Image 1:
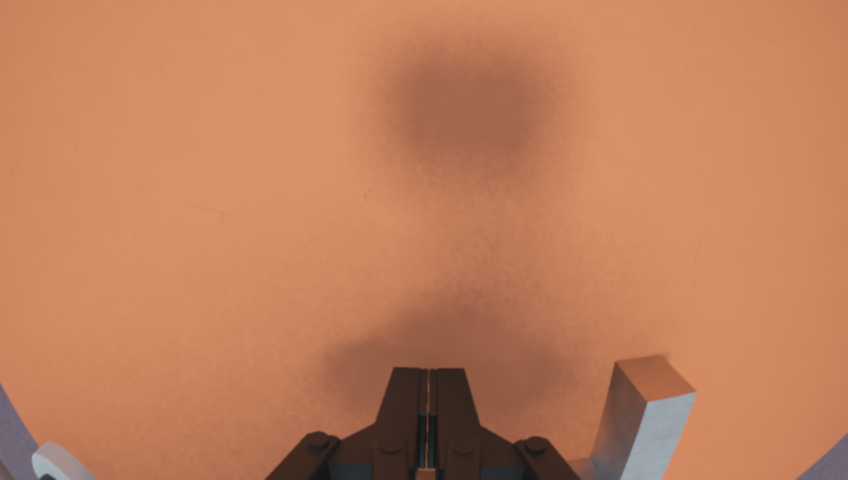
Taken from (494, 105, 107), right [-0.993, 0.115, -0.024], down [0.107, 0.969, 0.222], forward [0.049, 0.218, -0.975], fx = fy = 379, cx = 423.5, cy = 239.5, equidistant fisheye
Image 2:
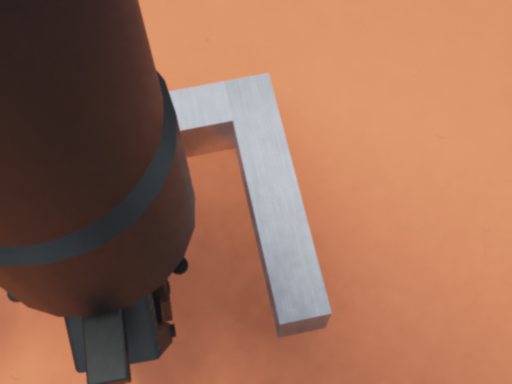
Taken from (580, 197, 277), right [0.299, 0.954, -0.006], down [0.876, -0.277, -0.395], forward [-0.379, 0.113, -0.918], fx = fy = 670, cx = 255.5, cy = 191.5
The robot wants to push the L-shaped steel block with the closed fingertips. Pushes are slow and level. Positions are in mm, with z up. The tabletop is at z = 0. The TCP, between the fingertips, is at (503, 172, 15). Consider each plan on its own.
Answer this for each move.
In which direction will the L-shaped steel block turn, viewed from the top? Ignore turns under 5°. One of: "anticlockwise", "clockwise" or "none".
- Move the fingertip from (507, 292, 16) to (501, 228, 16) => clockwise
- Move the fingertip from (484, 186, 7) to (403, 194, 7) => clockwise
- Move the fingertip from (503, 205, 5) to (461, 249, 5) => anticlockwise
